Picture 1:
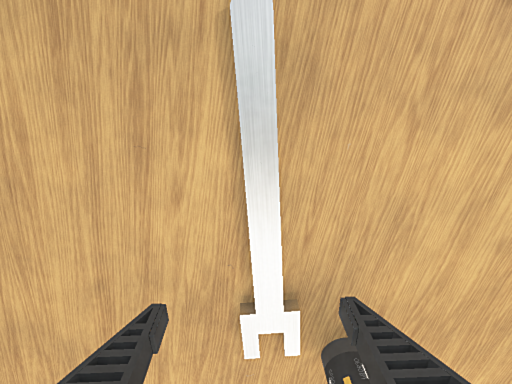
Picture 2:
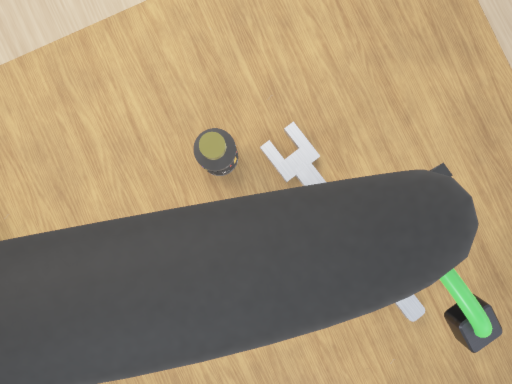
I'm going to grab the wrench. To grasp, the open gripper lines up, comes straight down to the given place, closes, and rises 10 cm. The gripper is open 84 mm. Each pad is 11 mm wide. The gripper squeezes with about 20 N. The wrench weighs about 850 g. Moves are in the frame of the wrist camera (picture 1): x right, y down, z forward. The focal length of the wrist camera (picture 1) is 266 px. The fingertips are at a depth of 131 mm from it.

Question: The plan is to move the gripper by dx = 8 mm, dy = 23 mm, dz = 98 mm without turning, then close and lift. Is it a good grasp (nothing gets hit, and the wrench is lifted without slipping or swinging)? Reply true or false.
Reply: false

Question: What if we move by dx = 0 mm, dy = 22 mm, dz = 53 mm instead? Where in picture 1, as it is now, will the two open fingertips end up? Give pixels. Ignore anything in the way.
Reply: (193, 309) and (315, 305)

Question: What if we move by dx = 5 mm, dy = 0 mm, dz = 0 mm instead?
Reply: (177, 311) and (348, 305)

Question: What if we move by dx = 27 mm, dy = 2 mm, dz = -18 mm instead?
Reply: (217, 334) and (415, 327)

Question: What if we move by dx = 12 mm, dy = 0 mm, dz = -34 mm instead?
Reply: (169, 354) and (401, 345)

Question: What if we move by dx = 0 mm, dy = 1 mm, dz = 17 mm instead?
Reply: (177, 299) and (329, 294)

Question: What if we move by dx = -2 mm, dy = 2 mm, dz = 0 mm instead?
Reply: (164, 315) and (335, 309)

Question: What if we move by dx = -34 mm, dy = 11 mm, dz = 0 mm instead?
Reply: (97, 334) and (269, 328)
